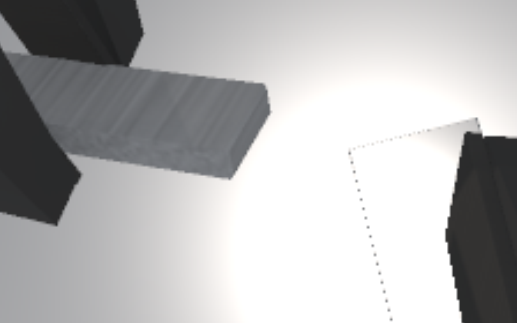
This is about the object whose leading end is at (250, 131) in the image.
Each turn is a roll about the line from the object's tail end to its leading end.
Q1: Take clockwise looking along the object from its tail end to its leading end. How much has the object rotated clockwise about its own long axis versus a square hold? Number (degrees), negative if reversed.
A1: -21

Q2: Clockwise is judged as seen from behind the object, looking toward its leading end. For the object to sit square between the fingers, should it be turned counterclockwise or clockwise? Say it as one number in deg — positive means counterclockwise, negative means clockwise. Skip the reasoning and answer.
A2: -21
